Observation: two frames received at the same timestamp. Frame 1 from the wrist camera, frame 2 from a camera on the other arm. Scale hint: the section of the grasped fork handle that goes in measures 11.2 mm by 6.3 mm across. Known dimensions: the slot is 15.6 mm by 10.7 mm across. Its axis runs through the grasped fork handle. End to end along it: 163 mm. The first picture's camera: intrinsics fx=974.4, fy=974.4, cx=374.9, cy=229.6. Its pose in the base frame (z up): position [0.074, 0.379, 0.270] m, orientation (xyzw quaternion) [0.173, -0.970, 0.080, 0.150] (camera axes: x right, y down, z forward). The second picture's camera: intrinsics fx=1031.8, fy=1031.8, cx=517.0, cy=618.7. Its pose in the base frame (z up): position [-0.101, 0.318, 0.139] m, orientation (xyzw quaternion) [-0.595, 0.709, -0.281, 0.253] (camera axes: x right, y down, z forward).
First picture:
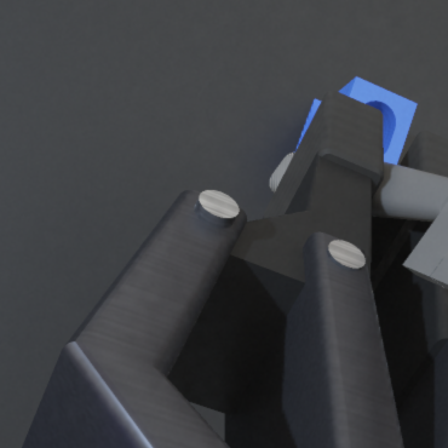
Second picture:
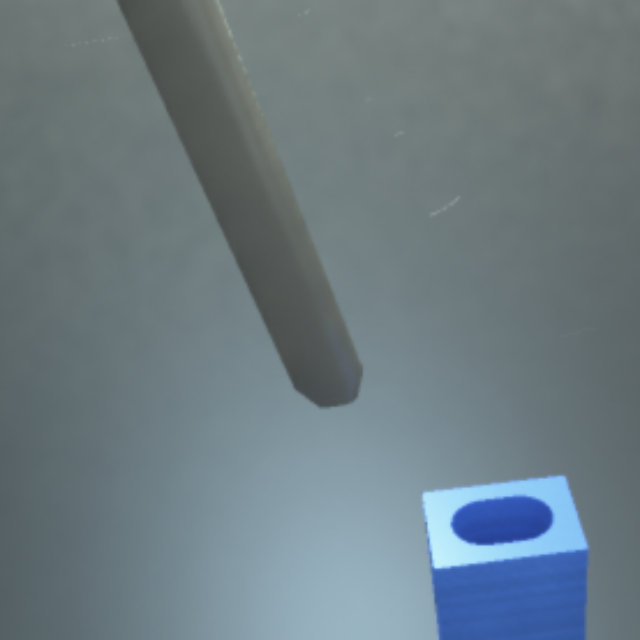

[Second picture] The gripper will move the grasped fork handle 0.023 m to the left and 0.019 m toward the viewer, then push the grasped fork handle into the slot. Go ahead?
No. That move goes the wrong way. Swing the grasped fork handle's back end 12° to the right, pivoting on its leading end. Twist it 15° anticlockwise, as seen from its back end. Move the grasped fork handle 0.023 m to the right and 0.019 m toward the viewer. Then slide it straight in.
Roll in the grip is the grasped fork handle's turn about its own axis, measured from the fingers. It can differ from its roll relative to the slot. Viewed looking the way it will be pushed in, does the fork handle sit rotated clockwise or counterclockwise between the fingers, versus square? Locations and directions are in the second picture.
clockwise
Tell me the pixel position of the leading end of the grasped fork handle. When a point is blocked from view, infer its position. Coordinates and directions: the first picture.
(286, 173)
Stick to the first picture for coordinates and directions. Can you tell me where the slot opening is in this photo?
(373, 129)
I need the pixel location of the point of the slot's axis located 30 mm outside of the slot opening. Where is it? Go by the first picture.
(415, 103)
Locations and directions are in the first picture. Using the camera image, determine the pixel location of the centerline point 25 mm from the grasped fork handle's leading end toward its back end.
(304, 176)
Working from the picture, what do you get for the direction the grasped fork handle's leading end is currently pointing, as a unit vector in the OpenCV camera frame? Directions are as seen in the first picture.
[-0.24, -0.08, 0.97]
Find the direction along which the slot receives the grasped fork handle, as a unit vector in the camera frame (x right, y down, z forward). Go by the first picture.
[-0.32, 0.10, 0.94]
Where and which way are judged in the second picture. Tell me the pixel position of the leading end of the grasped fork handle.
(337, 399)
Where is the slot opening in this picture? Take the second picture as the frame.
(502, 520)
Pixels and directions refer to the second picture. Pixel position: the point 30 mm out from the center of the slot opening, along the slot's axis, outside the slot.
(494, 343)
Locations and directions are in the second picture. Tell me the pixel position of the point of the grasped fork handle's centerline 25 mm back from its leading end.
(273, 249)
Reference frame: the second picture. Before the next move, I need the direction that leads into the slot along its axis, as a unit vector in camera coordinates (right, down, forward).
[0.03, 0.70, 0.71]
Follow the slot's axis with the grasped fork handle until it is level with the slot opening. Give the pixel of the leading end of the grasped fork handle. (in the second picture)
(348, 461)
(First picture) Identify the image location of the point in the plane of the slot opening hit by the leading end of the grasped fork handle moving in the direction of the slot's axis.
(275, 181)
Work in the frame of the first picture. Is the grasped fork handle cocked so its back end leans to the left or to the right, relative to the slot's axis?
Left
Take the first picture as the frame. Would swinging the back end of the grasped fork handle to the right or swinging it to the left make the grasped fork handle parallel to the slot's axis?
Right
